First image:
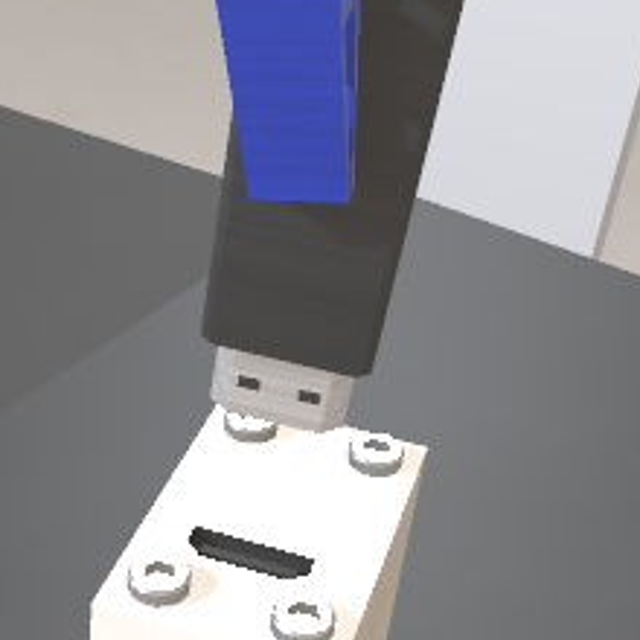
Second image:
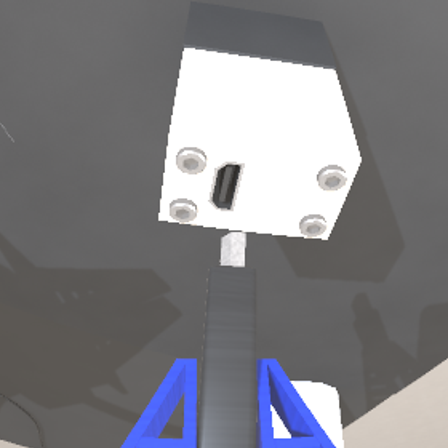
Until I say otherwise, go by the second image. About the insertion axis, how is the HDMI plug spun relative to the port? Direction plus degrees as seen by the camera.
CCW 7°

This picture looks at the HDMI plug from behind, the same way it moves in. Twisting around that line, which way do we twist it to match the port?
Clockwise.

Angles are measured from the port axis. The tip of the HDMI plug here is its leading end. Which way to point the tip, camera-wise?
Away from the camera.

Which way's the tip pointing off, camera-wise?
Toward the camera.

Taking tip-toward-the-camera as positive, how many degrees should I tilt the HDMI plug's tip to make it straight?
-3 degrees

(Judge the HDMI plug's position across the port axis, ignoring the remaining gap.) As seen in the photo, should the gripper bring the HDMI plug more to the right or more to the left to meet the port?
It should bring it more to the left.

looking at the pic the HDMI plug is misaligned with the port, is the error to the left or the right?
to the right

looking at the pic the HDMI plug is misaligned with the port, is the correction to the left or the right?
to the left

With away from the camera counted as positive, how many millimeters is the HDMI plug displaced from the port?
1.0 mm
